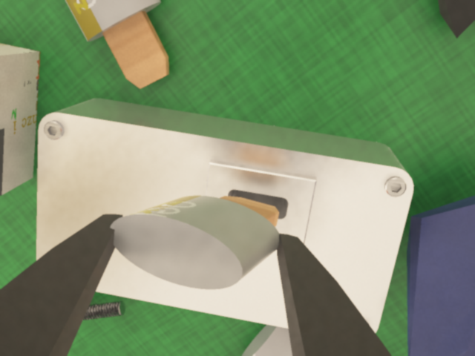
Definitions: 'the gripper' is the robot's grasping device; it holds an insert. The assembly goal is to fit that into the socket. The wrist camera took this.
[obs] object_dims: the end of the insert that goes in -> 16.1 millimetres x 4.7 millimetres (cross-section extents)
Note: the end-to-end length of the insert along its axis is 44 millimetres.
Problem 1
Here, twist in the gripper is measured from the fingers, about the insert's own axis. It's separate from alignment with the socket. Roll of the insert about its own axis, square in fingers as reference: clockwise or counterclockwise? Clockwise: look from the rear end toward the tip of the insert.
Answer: Clockwise
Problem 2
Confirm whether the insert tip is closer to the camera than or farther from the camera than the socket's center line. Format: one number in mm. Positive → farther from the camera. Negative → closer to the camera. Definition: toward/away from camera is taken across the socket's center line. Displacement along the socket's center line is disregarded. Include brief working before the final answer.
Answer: Tip at [256, 207], socket at [257, 204]
Gap along the axis ≈ 13.9 mm
Pushed straight in, it lands at [260, 191]
Its miss has a component of 13.4 px closer to the camera
Scale that way ≈ 3.16 px/mm
Offset = 13.4 / 3.16 = 4.2 mm
So: -4.2
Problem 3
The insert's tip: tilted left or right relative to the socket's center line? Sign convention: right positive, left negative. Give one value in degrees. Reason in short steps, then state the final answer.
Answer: Tip at [256, 207]
30 mm back along its center line: [206, 233]
If it were straight, that would be at [243, 255]
The difference has a component of 42.2 px left
At about 4.65 px/mm, that's 42.2 / 4.65 = 9.1 mm
Its rear end leans asin(9.1 / 30) = 18° that way, so its tip points right
So: 18
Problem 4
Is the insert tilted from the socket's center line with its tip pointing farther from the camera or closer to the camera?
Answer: Farther
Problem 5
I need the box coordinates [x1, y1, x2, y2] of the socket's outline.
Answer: [225, 188, 289, 220]
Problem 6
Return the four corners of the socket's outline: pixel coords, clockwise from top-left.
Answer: [228, 188], [289, 198], [285, 220], [225, 209]
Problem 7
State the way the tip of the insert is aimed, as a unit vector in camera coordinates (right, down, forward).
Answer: [0.40, -0.13, 0.91]
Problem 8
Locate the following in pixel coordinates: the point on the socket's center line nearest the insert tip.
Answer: [252, 221]
